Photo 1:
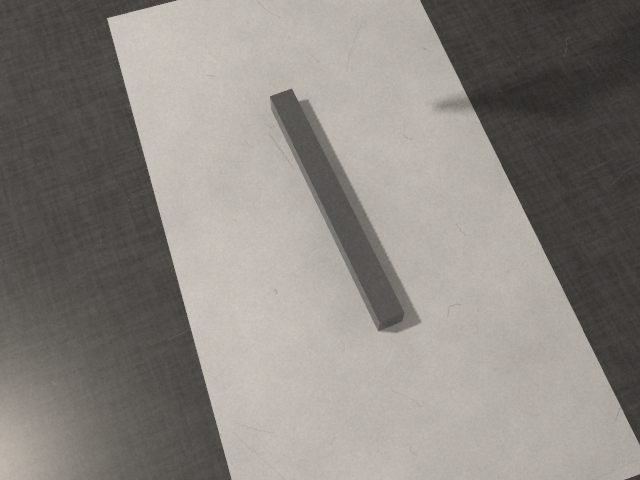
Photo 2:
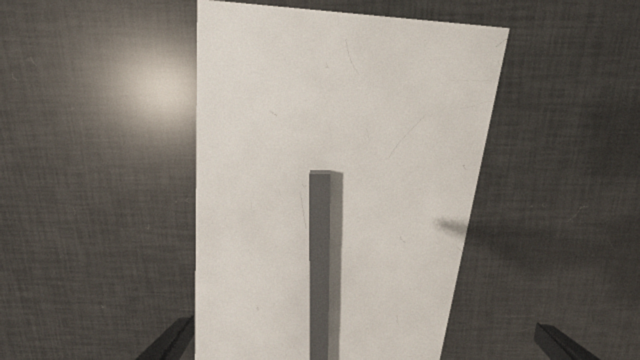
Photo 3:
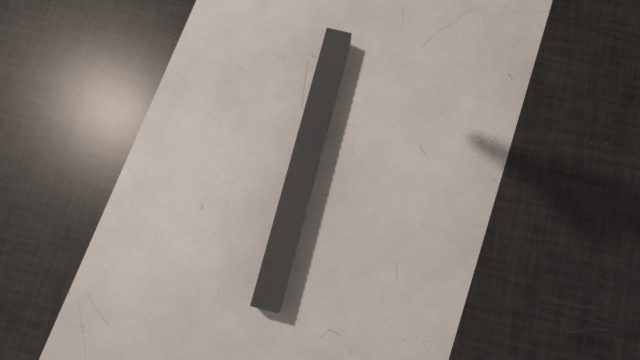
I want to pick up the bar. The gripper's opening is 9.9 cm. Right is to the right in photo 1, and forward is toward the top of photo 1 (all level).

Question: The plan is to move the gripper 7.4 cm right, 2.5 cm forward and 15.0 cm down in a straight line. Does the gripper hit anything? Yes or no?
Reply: No
